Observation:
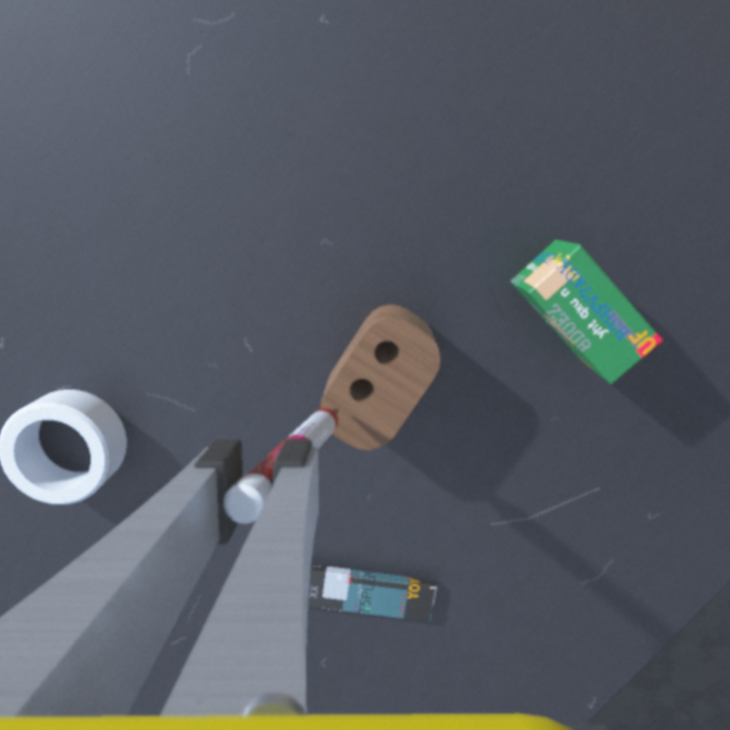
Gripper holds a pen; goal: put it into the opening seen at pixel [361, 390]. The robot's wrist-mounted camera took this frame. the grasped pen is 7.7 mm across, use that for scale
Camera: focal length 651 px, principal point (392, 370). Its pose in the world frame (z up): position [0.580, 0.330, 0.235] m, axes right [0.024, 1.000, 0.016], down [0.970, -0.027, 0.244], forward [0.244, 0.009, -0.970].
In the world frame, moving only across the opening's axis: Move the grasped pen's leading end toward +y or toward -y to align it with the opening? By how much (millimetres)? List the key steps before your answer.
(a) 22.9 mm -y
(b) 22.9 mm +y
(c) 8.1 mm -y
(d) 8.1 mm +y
Move to the right ≈ 6.9 mm, along [0.20, 0.98, 0.00]
Move away from the viewer ≈ -6.5 mm, along [0.98, -0.20, 0.00]
y: 6.9 × 0.98 + -6.5 × -0.2 = 8.1 mm
=> d

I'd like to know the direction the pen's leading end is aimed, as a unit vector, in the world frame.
[0.10, 0.13, -0.99]

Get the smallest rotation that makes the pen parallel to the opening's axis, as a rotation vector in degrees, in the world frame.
[-8, 6, 0]

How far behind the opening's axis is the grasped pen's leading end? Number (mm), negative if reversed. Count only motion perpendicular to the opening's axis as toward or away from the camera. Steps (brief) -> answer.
Leading end at (337, 408), opening at (361, 390)
Gap along the axis ≈ 3.3 mm
Pushed straight in, it lands at (338, 405)
Its miss has a component of 18.9 px away from the viewer
Scale that way ≈ 2.92 px/mm
Offset = 18.9 / 2.92 = 6.5 mm
=> 6.5

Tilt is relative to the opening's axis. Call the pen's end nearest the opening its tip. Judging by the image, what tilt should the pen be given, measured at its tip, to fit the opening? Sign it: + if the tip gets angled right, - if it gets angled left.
-9°

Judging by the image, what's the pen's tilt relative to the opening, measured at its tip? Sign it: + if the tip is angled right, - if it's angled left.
9°

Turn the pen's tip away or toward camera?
toward

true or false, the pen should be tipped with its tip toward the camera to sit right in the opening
true
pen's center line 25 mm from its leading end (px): (319, 426)
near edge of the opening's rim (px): (364, 378)
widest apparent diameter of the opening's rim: 25 px
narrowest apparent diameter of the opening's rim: 24 px
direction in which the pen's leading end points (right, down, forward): [0.12, -0.15, 0.98]
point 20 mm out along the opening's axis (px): (359, 408)
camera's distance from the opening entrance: 21.4 cm
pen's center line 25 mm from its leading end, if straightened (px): (331, 435)
